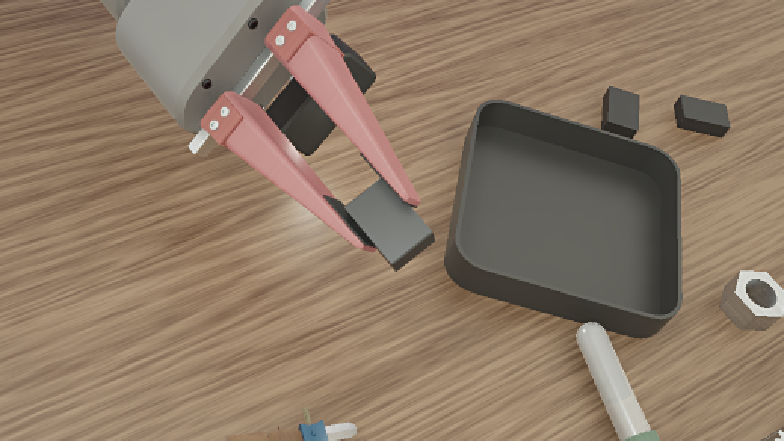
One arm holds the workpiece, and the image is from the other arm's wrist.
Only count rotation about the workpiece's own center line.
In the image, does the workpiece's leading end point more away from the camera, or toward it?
toward
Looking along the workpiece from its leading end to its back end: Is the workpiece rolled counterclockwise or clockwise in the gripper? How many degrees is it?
19° clockwise
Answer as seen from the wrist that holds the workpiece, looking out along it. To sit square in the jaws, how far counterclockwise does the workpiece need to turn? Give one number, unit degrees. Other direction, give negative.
-19
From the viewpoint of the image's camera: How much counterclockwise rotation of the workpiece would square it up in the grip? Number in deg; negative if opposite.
19
